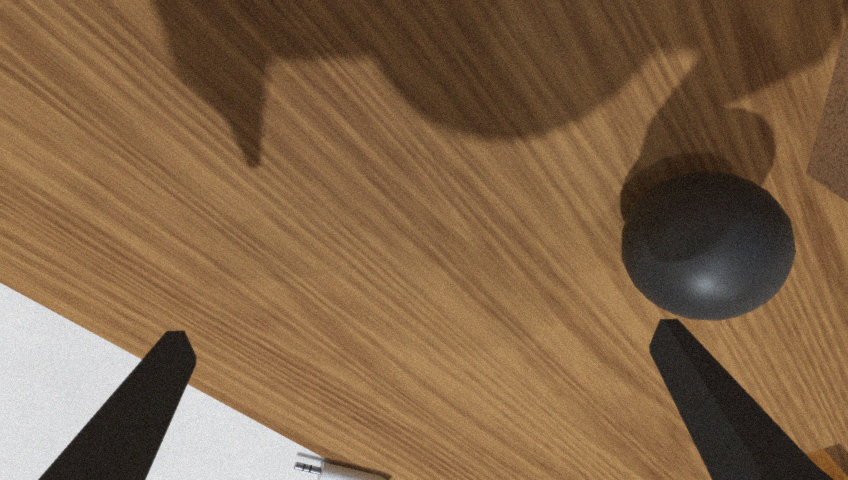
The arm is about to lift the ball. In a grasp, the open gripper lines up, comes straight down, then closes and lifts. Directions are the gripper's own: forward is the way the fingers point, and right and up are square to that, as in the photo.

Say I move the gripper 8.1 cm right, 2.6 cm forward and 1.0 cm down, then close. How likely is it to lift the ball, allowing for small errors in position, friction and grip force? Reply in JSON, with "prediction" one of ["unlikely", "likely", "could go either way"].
{"prediction": "could go either way"}

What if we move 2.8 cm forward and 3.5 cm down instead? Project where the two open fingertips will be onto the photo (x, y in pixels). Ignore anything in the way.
(257, 349) and (588, 341)

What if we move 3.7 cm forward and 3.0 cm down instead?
(262, 319) and (584, 311)

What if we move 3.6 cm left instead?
(34, 347) and (500, 336)

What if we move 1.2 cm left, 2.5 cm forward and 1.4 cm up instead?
(163, 235) and (581, 225)

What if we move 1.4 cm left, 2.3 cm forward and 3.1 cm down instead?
(204, 354) and (550, 345)

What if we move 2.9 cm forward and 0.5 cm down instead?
(234, 280) and (607, 271)
